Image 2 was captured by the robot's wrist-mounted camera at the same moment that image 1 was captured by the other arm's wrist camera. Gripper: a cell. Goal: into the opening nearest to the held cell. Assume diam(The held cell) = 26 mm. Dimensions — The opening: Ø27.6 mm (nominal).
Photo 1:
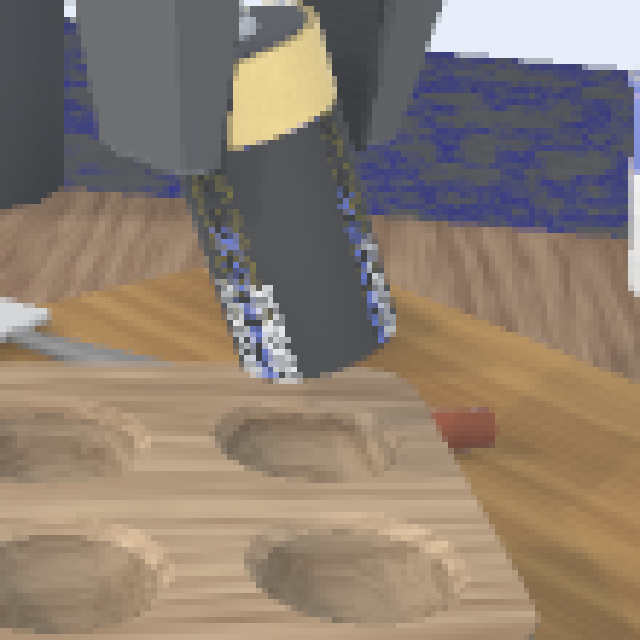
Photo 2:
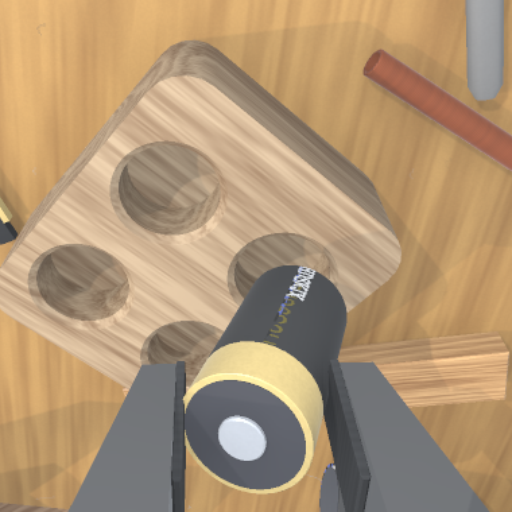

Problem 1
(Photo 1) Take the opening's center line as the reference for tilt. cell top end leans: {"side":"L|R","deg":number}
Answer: {"side":"L","deg":19}
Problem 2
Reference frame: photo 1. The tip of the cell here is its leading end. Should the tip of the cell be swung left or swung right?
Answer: It should be swung left.
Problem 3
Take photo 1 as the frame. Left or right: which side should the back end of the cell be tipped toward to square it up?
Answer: Right
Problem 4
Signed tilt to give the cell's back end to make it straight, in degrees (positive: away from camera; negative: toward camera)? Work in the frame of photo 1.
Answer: +7°
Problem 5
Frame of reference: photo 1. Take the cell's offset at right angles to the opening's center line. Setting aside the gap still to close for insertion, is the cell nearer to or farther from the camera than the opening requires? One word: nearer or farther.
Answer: farther
